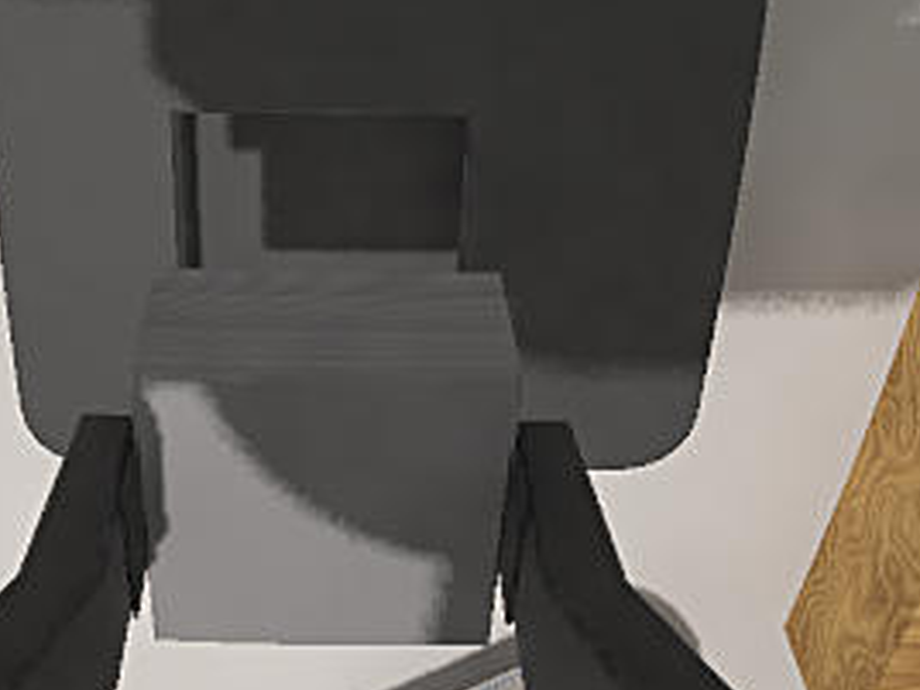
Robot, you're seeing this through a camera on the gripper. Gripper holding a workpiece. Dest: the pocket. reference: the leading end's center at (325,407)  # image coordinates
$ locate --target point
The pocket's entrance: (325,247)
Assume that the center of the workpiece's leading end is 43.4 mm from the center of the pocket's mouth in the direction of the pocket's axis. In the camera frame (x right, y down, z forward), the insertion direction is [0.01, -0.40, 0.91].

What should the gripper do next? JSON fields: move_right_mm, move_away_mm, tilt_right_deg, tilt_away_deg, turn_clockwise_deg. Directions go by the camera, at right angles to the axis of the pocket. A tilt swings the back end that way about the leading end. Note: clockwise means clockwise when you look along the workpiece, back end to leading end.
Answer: {"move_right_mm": -0.3, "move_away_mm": 0.4, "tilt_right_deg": 0, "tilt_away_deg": 0, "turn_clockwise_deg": 0}
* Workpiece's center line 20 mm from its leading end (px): (323,508)
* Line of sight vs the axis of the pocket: 29°
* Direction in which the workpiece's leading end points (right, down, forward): [0.01, -0.40, 0.91]
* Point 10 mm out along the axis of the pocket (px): (324,279)
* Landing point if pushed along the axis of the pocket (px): (327,245)
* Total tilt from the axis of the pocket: 0°
